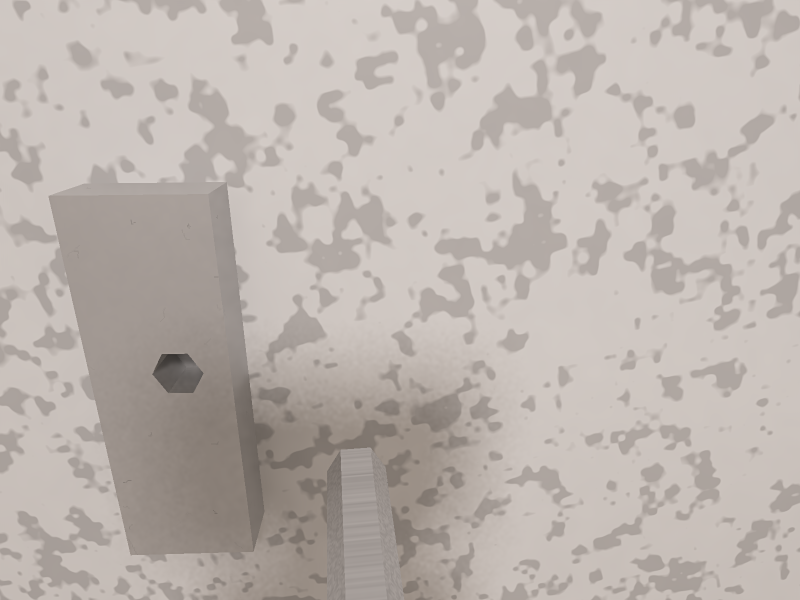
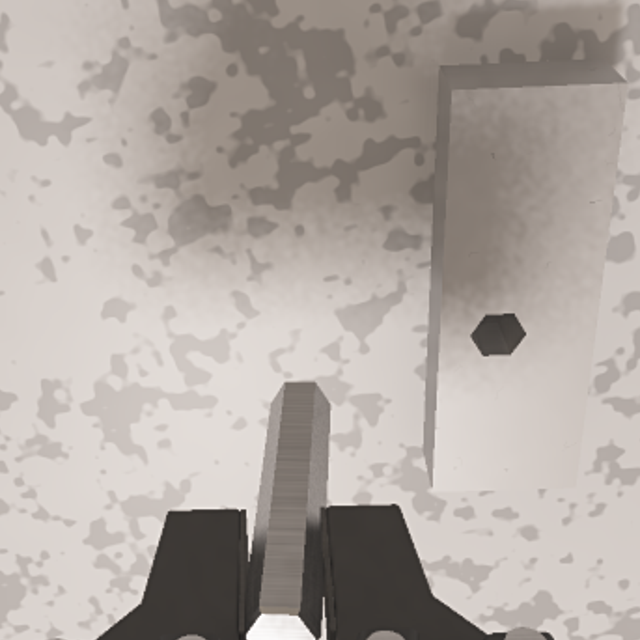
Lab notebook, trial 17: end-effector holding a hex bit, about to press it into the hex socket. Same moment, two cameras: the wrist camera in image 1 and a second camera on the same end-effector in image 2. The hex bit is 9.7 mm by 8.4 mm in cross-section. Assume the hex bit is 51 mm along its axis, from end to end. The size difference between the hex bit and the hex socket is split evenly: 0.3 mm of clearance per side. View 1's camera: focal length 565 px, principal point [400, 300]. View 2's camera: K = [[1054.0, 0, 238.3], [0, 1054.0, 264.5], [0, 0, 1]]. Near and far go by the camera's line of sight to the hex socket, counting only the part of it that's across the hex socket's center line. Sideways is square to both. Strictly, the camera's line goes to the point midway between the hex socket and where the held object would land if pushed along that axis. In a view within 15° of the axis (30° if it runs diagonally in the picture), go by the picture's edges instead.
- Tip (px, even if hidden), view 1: [356, 466]
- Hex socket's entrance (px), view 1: [177, 373]
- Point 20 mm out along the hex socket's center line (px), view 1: [138, 430]
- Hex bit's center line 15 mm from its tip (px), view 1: [361, 537]
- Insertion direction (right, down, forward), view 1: [-0.03, -0.36, 0.93]
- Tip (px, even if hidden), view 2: [300, 401]
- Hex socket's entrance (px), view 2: [498, 335]
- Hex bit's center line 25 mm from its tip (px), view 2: [292, 499]
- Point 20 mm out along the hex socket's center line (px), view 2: [522, 398]
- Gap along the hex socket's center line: 25.4 mm
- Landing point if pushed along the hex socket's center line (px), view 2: [295, 320]
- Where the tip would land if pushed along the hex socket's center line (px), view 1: [361, 389]
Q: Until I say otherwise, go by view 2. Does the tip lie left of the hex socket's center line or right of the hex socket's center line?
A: Left
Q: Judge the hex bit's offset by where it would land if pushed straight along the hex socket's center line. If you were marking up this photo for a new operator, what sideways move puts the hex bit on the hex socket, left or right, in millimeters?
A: Right, 35.3 mm
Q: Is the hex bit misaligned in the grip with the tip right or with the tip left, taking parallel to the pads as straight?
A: Right
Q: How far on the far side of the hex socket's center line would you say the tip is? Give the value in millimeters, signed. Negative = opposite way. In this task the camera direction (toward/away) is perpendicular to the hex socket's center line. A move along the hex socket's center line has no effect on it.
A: -12.3
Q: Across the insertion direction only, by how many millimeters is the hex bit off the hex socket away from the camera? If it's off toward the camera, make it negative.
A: -12.3 mm
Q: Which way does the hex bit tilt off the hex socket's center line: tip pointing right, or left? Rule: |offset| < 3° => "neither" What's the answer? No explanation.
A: Right
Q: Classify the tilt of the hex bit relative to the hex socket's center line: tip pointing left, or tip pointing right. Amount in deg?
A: 4° right
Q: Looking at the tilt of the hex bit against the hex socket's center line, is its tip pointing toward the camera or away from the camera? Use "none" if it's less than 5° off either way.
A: none
